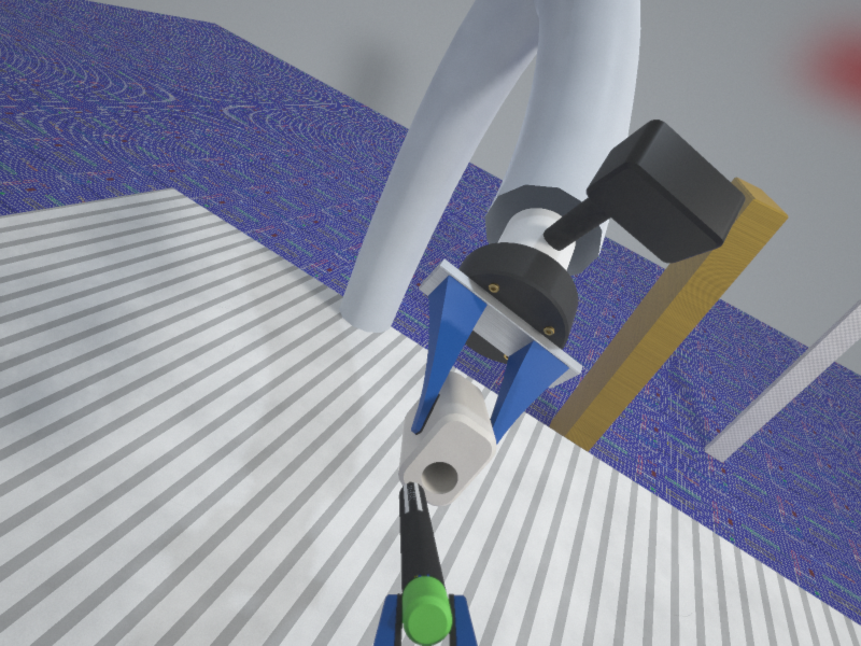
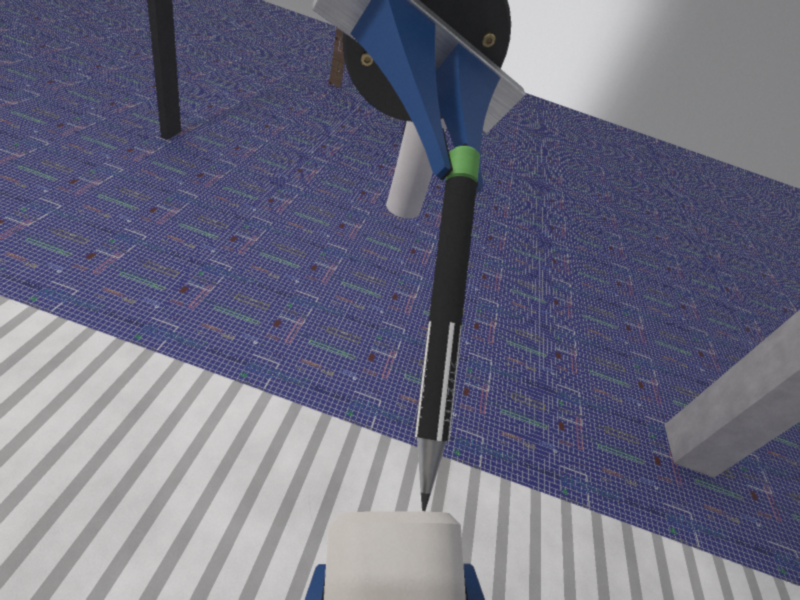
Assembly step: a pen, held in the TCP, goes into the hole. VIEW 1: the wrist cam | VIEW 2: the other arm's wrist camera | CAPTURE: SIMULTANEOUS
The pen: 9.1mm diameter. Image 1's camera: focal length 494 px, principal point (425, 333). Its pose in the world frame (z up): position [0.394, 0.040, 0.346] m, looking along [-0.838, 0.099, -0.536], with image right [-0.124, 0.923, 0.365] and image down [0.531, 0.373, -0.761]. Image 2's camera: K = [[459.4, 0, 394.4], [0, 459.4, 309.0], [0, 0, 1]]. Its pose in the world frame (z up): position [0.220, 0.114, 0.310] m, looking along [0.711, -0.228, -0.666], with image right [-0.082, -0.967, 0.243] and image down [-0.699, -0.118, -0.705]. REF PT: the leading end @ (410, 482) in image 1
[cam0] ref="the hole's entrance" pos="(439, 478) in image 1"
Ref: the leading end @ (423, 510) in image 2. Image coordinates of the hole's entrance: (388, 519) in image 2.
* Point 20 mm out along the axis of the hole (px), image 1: (441, 509)
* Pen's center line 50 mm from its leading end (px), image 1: (416, 528)
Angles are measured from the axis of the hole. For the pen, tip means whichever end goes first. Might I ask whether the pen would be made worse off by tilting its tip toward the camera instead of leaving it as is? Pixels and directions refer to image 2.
No
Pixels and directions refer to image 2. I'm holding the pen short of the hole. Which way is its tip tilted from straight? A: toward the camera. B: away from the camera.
B
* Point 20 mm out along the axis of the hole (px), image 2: (389, 434)
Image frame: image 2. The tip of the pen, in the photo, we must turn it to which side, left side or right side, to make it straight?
right
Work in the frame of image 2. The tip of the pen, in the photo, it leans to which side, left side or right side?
left
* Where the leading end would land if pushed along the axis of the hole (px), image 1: (410, 478)
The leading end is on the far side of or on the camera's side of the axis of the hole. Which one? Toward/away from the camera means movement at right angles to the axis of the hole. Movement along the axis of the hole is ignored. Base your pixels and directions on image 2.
Far side
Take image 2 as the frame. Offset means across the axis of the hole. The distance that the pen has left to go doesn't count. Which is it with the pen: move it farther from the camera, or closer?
Move it closer to the camera, 7.4 mm.
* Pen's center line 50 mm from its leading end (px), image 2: (445, 317)
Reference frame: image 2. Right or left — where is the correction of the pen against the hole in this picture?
Left
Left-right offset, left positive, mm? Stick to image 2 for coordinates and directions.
-8.6 mm
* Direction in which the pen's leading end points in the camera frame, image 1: [-0.06, 0.04, 1.00]
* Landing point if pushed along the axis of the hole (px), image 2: (423, 521)
